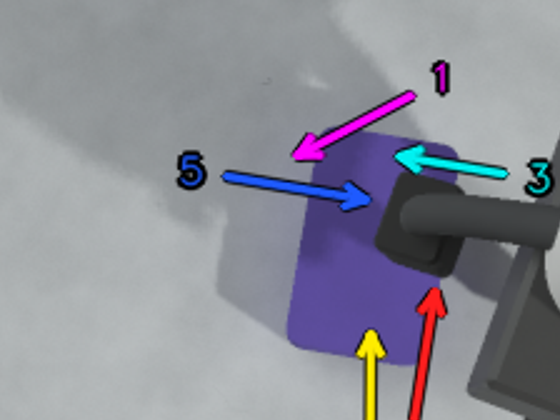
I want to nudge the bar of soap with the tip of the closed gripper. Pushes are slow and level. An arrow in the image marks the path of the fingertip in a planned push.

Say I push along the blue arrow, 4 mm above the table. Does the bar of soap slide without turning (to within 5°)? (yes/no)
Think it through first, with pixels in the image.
The push goes from (226, 176) to (365, 199).
In the image, it goes mostly right.
The center of mass is at (371, 248).
The push's line passes above the center of mass.
Pushing right, above the center of mass, turns it clockwise.
Answer: no
